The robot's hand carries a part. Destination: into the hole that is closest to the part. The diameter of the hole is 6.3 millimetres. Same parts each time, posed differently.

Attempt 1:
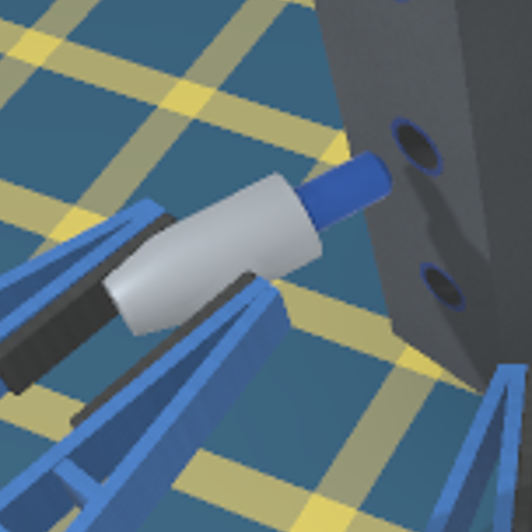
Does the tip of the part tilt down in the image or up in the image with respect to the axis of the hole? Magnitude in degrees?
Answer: down, 12°

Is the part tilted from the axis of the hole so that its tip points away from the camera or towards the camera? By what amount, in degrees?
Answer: towards, 10°
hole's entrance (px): (417, 146)
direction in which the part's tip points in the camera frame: [0.81, -0.50, 0.32]

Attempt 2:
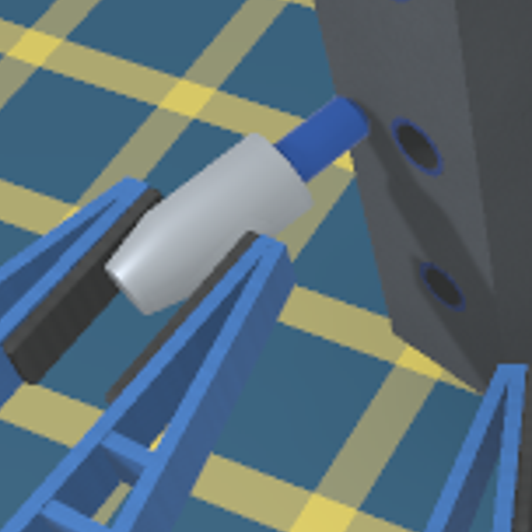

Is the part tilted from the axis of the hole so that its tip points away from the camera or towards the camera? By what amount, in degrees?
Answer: towards, 10°

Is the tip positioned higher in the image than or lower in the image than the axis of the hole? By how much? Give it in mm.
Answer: higher, 7.1 mm
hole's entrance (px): (417, 146)
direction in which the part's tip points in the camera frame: [0.71, -0.65, 0.29]

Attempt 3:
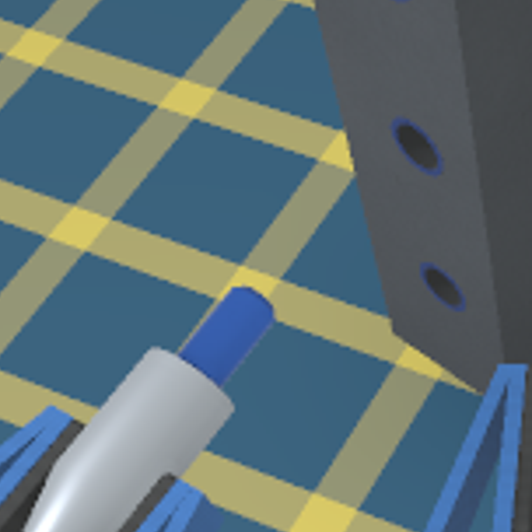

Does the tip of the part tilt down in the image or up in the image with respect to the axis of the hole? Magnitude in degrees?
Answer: up, 10°

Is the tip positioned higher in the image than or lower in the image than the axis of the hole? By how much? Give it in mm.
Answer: lower, 1.4 mm
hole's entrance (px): (417, 146)
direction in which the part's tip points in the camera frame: [0.51, -0.77, 0.37]

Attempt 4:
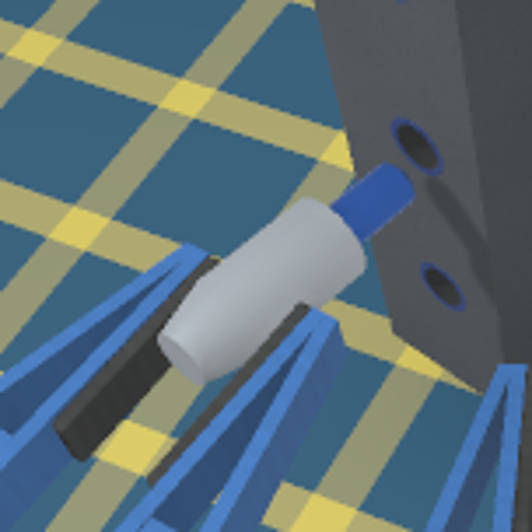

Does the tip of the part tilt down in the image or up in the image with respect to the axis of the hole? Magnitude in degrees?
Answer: down, 1°

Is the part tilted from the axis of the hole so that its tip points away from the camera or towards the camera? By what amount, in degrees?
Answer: away, 2°

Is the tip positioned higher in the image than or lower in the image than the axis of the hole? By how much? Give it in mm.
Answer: lower, 1.6 mm
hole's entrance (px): (417, 146)
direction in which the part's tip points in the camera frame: [0.61, -0.63, 0.48]

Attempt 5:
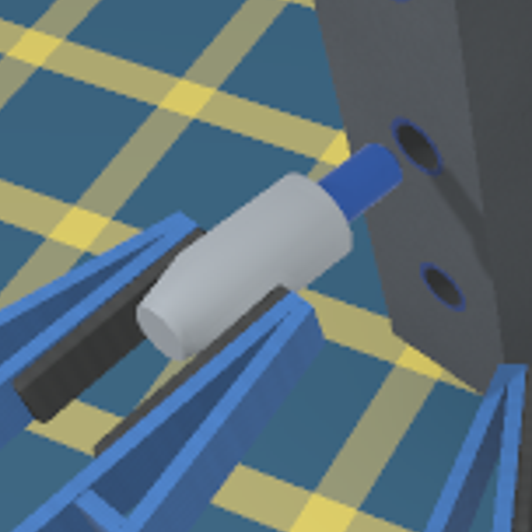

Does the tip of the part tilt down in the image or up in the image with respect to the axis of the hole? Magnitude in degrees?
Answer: down, 2°

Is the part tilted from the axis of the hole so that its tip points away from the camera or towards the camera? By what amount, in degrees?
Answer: away, 5°

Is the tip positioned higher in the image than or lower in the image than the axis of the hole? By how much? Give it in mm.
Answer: higher, 0.9 mm
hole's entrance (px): (417, 146)
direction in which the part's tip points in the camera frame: [0.60, -0.60, 0.53]

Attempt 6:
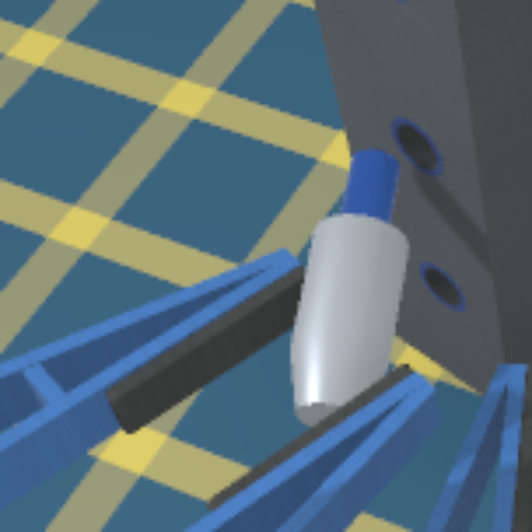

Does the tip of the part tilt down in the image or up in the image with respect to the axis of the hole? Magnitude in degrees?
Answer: up, 31°

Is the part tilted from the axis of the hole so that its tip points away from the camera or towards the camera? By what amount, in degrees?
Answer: away, 17°

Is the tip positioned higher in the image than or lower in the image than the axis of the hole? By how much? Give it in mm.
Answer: higher, 1.9 mm
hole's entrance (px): (417, 146)
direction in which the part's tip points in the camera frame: [0.07, -0.89, 0.46]
